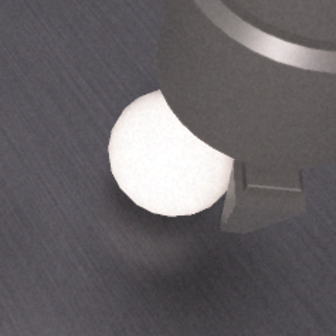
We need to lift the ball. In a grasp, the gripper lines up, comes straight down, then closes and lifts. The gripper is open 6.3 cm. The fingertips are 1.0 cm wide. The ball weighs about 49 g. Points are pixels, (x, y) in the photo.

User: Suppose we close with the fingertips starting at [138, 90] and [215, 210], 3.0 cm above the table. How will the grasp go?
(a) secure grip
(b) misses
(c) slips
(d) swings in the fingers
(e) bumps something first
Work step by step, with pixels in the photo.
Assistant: Way in: clear.
The fingers overlap it by 2.3 cm from their tips.
Width at the pads: 5.2 cm
Once gripped, the pads press on it about 10° from head-on.
Weight: about 49 g
Center of mass: [172, 151], 0.1 cm horizontally from the middle of where it's gripped
The pads can hold that.
Answer: a
